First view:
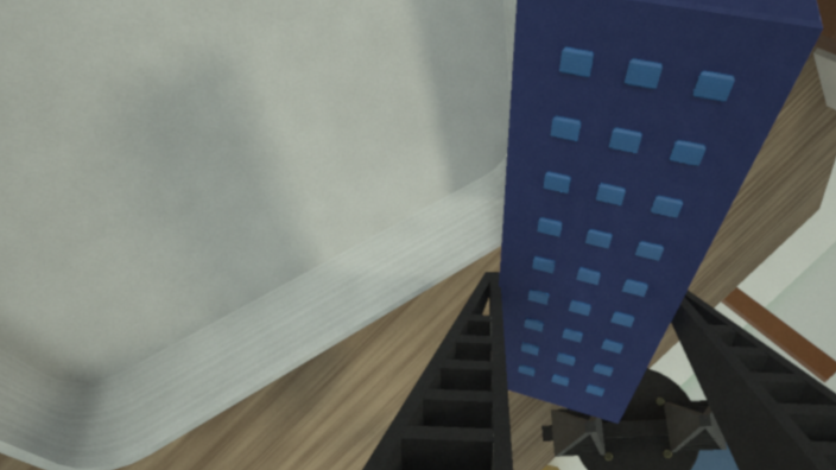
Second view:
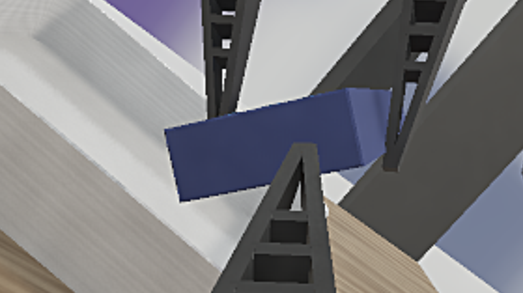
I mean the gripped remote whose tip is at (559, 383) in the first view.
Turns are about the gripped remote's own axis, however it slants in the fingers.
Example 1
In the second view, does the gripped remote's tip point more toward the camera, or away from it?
Toward
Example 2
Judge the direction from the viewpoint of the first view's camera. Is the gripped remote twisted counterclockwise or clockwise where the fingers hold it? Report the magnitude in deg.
17 degrees clockwise
